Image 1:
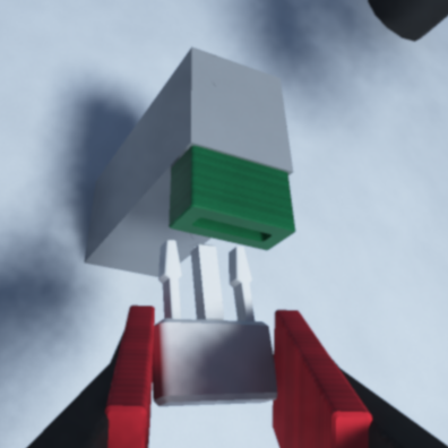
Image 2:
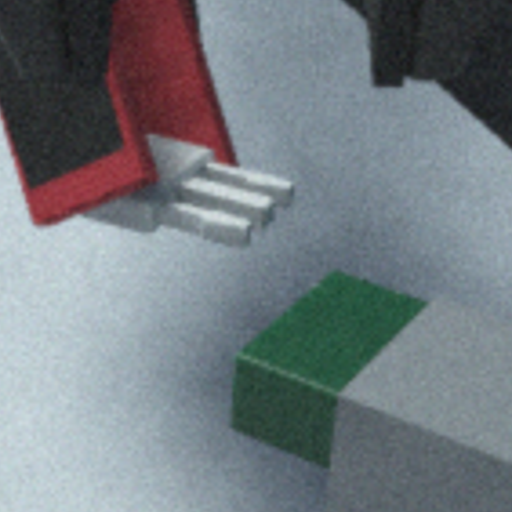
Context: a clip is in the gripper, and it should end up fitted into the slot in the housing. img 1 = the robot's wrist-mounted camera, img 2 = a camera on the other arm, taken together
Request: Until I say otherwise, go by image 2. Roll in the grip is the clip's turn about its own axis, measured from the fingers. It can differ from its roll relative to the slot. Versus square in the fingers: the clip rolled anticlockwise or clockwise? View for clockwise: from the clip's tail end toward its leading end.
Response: clockwise

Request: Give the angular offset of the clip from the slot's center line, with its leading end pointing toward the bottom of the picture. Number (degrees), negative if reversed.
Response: -4

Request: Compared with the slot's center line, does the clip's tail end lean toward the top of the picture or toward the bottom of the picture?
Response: down

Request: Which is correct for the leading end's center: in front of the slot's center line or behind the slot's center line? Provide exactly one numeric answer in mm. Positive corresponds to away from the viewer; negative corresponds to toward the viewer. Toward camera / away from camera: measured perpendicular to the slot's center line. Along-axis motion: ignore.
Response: 6.2

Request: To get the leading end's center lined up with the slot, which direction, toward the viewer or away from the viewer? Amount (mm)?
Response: toward, 6.2 mm

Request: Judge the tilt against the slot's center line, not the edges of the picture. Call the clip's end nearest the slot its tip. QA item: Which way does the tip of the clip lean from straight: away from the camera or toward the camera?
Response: The tip leans 5° away from the camera.

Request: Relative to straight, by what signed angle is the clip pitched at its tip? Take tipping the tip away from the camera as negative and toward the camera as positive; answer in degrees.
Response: -5°

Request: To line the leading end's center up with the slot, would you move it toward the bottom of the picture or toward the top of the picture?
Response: down

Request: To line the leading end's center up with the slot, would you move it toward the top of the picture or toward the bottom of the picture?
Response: down

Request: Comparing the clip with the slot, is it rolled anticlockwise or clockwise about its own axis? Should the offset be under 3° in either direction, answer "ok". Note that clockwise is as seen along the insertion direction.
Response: ok

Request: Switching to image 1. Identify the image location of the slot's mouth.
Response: (232, 230)

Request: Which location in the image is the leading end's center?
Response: (202, 247)

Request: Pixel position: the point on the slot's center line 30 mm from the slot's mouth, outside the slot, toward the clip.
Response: (238, 342)

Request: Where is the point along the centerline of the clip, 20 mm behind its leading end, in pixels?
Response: (212, 336)

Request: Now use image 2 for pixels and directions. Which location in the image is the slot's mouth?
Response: (283, 346)

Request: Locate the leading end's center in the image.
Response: (270, 215)

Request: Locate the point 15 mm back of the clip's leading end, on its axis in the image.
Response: (196, 195)

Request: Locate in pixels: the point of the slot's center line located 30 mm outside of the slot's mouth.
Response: (141, 292)

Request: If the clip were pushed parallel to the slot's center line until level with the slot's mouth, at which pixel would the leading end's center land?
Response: (337, 238)

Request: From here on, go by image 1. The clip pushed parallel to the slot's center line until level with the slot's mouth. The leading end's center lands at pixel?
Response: (202, 196)
